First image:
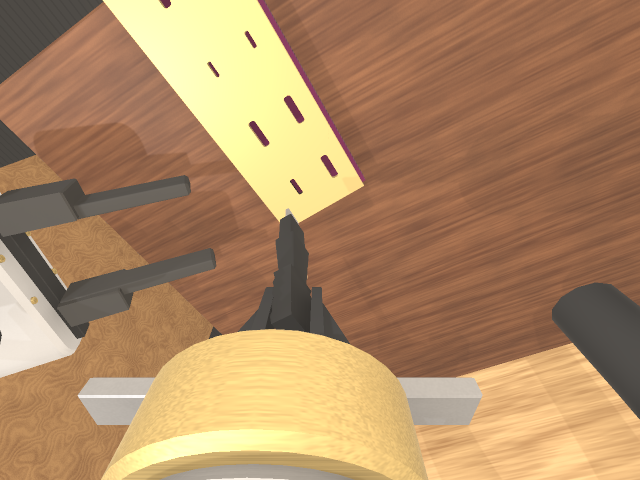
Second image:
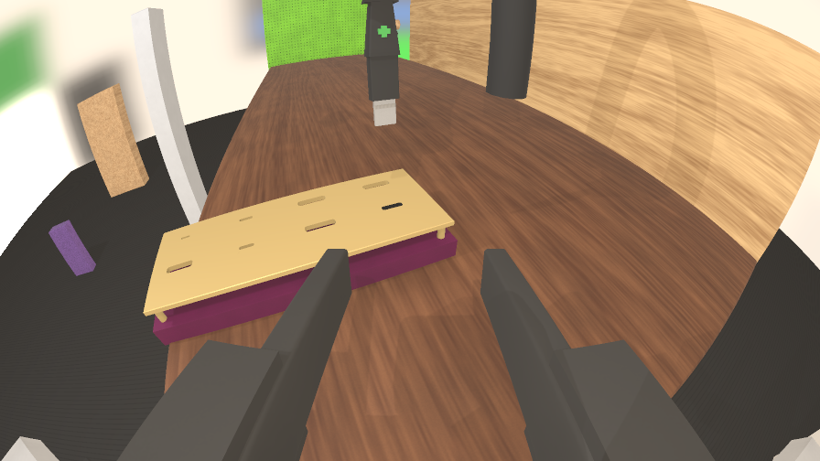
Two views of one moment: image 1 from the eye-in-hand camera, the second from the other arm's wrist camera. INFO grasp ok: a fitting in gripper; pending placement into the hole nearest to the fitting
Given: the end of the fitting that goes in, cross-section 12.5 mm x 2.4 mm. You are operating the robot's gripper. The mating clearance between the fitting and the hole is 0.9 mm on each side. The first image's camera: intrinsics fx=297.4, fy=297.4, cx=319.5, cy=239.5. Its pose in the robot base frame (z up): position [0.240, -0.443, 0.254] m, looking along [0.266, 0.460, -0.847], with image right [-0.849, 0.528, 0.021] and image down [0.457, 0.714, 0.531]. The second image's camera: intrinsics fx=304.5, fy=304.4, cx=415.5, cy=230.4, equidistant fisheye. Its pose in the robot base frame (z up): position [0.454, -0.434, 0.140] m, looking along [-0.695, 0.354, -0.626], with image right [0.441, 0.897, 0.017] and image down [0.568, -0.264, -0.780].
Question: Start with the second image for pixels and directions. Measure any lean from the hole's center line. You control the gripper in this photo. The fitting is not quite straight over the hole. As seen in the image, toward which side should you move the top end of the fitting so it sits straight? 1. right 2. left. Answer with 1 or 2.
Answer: 1

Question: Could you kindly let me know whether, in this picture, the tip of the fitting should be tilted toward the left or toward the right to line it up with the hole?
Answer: The tip should be tilted toward the left.

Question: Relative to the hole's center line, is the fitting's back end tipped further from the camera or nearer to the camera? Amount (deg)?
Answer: 4° further

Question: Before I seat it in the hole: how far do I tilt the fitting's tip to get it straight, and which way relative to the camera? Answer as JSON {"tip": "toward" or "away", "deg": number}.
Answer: {"tip": "away", "deg": 4}

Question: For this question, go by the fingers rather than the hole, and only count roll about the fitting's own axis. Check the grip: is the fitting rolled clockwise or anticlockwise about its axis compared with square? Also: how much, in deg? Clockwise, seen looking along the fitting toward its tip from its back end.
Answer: 29° anticlockwise
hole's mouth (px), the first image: (296, 186)
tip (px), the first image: (291, 216)
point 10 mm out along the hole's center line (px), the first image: (295, 191)
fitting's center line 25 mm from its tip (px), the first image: (292, 234)
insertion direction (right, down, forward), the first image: [-0.02, -0.53, 0.85]
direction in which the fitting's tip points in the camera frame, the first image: [-0.09, -0.49, 0.87]
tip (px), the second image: (385, 124)
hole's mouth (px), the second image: (392, 206)
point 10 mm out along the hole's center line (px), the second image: (391, 193)
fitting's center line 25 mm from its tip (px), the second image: (383, 80)
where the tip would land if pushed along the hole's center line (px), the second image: (388, 206)
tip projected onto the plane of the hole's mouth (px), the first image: (296, 183)

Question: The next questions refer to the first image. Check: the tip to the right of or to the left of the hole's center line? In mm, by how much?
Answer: 0.6 mm left
